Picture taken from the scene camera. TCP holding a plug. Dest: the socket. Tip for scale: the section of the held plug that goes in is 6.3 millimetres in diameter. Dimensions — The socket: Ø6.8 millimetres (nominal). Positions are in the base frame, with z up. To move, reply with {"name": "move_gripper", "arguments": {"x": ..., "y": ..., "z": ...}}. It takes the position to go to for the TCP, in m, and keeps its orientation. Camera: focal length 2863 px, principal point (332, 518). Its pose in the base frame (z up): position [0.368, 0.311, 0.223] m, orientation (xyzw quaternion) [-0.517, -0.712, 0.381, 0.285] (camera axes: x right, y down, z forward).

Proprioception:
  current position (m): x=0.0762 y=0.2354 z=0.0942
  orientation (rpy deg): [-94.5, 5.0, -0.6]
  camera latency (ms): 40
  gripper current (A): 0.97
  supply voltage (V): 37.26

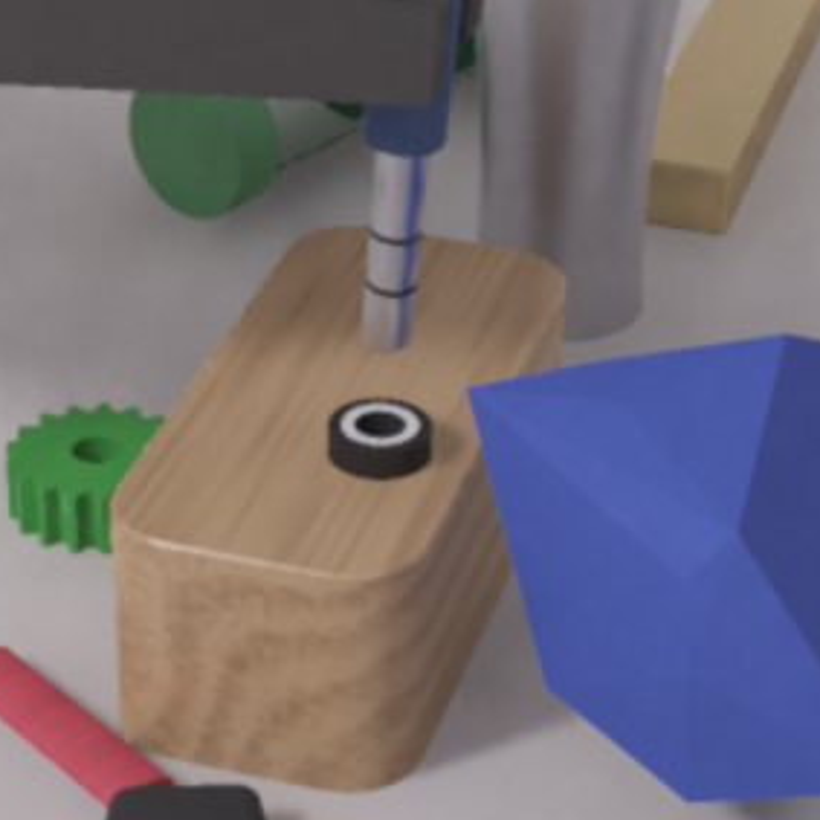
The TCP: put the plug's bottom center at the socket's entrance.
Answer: {"name": "move_gripper", "arguments": {"x": 0.0769, "y": 0.2351, "z": 0.0827}}
